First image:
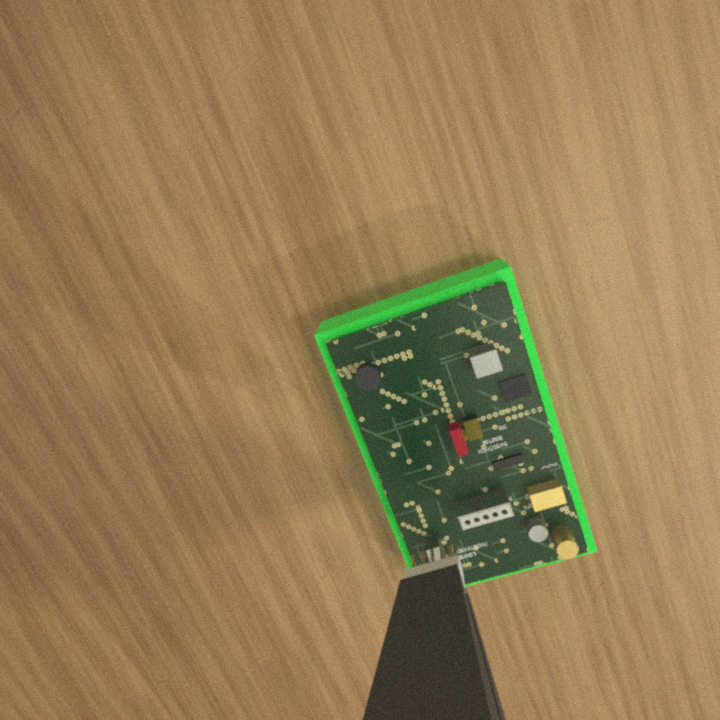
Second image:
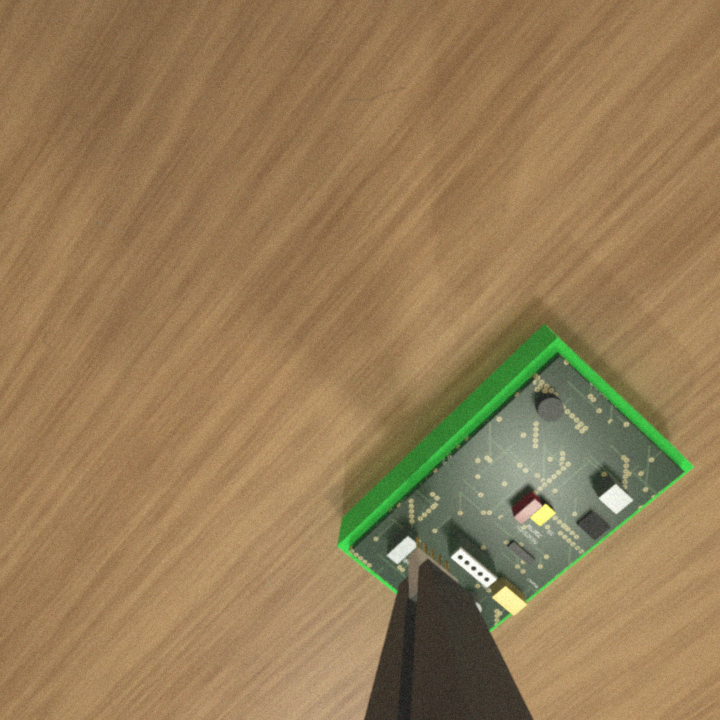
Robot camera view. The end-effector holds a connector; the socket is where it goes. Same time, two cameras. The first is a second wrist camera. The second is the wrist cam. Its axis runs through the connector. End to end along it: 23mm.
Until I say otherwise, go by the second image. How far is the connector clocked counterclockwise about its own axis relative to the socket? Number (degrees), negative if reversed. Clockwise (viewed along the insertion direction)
0
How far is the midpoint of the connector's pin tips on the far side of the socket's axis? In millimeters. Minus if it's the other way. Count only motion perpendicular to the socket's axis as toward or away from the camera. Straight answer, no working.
-12
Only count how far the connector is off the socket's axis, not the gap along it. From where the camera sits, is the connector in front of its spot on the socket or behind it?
in front
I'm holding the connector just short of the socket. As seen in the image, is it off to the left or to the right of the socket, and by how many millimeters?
To the left, 10 mm
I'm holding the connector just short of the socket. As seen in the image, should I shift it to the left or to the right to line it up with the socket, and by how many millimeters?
To the right, 10 mm
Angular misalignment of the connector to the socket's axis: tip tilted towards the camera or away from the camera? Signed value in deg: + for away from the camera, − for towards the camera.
0
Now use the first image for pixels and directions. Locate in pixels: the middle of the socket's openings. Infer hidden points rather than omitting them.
(485, 517)
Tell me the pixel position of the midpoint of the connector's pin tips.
(432, 550)
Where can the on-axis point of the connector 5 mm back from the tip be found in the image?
(432, 561)
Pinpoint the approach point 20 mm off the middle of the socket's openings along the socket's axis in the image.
(497, 563)
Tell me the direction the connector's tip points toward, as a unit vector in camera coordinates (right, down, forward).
[0.06, -0.29, 0.95]
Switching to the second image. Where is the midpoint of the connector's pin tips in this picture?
(432, 550)
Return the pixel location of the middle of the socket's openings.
(473, 568)
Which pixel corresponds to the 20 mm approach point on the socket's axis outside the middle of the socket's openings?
(482, 619)
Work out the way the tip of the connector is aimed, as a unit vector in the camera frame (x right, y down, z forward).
[0.06, -0.29, 0.95]
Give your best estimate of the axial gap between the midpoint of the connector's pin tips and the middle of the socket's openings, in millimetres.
7 mm
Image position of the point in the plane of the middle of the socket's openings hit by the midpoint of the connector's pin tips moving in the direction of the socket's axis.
(430, 535)
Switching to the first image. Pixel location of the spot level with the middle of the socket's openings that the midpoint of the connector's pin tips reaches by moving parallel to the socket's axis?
(430, 535)
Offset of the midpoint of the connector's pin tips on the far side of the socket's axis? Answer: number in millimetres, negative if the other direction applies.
3
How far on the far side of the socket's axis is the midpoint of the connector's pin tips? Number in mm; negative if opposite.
3
